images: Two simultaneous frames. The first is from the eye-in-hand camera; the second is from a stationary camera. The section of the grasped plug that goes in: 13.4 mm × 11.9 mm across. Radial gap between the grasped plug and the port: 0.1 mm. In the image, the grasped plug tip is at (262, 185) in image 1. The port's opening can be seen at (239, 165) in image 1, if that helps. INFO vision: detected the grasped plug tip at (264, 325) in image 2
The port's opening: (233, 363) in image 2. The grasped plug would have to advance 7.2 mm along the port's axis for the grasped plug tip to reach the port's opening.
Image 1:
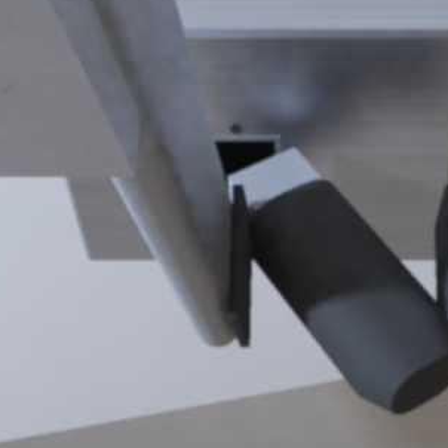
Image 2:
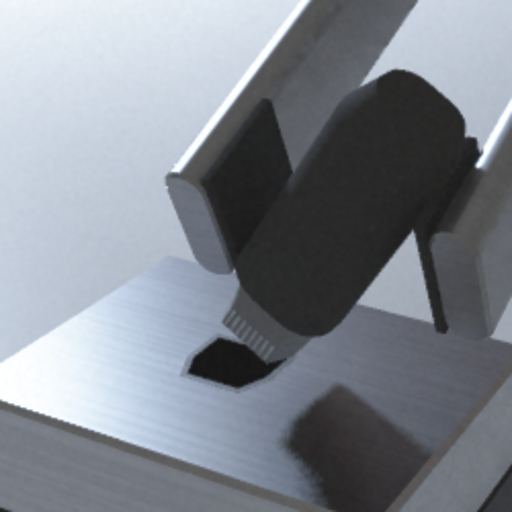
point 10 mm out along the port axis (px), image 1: (236, 204)
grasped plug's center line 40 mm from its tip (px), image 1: (391, 340)
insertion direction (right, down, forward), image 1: [0.00, -0.78, 0.63]
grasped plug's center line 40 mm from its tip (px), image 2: (386, 154)
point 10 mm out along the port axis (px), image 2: (231, 308)
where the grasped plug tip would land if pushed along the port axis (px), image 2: (265, 365)
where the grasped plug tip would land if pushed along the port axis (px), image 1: (264, 157)
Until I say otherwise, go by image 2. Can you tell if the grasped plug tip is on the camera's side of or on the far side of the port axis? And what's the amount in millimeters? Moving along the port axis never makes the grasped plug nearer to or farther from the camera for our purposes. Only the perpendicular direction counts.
camera's side, 1.0 mm
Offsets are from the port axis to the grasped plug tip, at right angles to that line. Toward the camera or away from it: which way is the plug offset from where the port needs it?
Toward
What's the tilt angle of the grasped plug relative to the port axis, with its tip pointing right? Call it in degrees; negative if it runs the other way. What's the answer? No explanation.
-25
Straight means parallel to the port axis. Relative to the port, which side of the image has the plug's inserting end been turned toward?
Left
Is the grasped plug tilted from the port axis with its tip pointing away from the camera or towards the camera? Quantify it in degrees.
away, 22°
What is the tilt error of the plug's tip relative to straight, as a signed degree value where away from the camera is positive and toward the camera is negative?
+22°
